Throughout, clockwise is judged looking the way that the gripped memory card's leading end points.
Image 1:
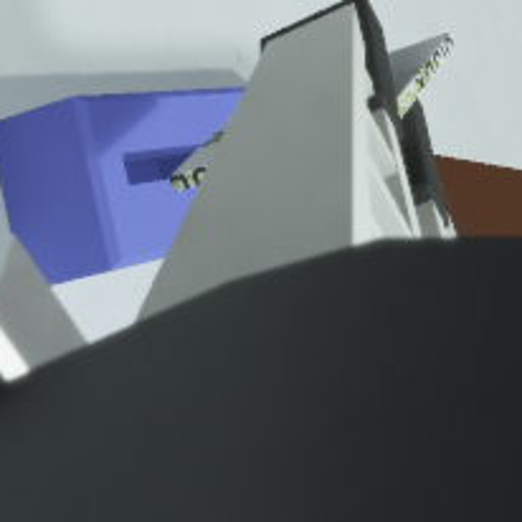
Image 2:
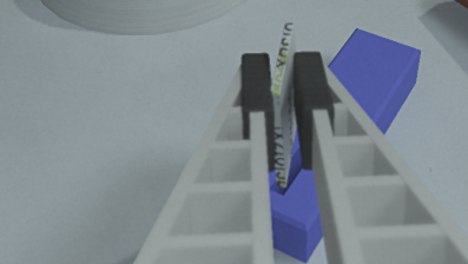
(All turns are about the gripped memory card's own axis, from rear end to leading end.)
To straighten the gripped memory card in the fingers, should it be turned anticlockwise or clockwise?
Anticlockwise
